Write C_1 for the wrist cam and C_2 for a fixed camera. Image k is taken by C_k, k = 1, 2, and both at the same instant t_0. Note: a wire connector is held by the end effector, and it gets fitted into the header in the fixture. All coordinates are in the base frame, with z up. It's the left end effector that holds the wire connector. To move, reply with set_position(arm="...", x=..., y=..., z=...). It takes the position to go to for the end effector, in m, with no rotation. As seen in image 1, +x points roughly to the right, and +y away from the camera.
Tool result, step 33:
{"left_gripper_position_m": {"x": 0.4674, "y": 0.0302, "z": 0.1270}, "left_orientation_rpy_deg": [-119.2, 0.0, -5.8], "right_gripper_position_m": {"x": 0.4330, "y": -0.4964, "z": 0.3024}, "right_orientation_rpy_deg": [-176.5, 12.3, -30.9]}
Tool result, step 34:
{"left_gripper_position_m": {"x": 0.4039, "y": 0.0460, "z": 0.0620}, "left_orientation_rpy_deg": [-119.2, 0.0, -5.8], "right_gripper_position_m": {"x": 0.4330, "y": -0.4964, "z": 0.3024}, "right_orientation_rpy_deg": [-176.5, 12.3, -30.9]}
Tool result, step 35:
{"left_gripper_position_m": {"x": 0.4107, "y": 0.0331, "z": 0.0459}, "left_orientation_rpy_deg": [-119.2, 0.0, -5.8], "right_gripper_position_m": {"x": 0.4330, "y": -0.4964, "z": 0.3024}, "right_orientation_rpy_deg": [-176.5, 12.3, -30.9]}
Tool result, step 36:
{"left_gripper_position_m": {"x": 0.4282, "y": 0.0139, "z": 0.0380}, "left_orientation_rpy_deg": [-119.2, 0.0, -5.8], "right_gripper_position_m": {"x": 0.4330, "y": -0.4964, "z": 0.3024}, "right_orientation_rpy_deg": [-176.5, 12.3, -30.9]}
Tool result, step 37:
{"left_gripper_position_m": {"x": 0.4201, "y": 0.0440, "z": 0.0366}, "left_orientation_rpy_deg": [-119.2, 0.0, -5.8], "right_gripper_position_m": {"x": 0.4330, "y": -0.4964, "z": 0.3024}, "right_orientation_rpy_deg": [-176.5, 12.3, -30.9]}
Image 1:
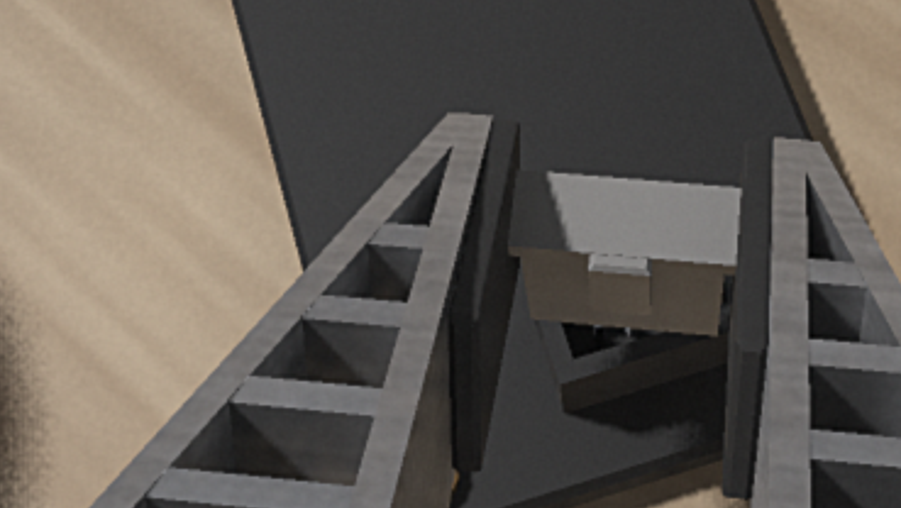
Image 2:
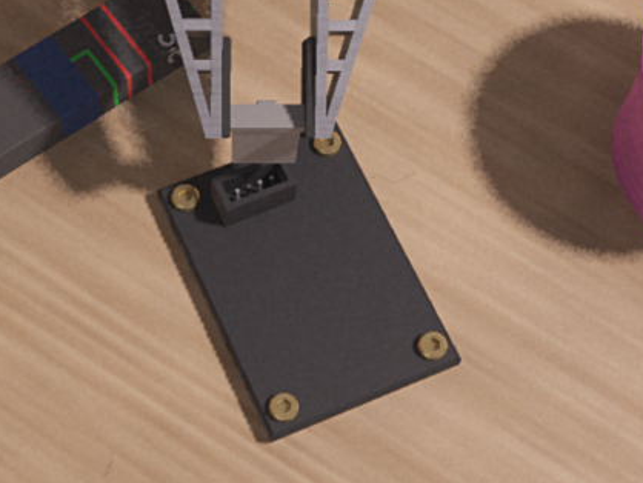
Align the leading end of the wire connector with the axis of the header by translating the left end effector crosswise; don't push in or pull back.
set_position(arm="left", x=0.4219, y=0.0466, z=0.0366)
